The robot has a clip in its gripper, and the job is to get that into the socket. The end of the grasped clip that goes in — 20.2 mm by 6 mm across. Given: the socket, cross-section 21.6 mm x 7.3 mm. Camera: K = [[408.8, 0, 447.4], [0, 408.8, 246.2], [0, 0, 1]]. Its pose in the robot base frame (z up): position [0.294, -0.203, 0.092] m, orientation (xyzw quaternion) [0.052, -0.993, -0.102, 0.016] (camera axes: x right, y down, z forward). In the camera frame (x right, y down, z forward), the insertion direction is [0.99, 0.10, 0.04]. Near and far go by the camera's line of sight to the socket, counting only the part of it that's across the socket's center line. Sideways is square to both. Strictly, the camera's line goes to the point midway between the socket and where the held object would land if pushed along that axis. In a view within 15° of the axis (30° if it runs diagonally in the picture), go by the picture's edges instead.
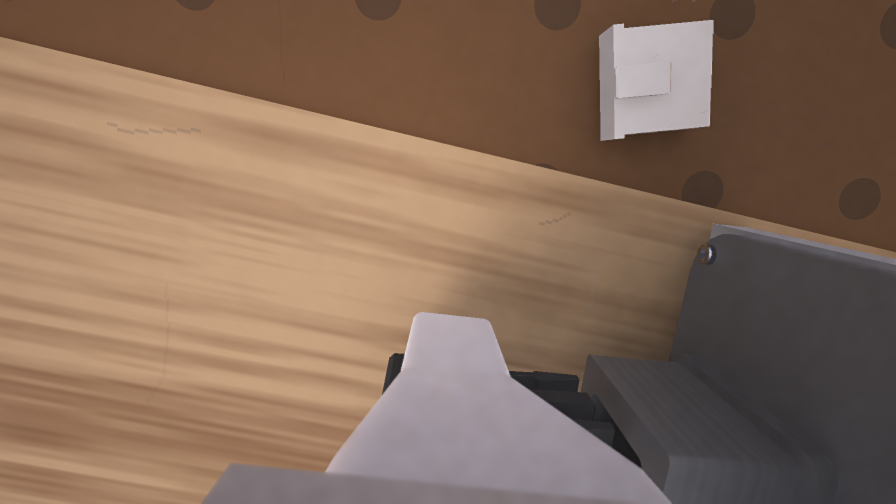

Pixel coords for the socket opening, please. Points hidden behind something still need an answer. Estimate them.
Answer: (610, 439)
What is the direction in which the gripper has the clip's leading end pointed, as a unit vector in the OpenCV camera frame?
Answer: [0.99, 0.08, 0.07]
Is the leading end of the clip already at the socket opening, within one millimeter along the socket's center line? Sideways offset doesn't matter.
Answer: No
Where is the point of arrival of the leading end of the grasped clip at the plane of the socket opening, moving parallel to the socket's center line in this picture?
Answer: (609, 414)
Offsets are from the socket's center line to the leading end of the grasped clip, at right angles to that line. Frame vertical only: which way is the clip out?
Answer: Toward the top
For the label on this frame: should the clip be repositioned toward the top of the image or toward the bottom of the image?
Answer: Bottom
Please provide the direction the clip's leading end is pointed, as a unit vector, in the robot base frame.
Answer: [-1.00, -0.01, -0.03]
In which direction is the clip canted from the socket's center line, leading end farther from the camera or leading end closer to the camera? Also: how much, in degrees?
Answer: Farther, 1°
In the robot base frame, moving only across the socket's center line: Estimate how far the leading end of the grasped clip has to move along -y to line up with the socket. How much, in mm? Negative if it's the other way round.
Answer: -4
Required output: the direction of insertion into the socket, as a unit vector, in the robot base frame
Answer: [-1.00, 0.00, 0.00]
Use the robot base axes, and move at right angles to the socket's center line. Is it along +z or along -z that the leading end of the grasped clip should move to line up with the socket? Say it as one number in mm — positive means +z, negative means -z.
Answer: +2
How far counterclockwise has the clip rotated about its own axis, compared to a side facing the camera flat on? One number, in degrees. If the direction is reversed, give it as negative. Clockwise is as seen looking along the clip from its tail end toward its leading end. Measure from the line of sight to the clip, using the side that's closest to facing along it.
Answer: -32
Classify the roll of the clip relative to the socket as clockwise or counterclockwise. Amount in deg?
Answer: Counterclockwise, 1°
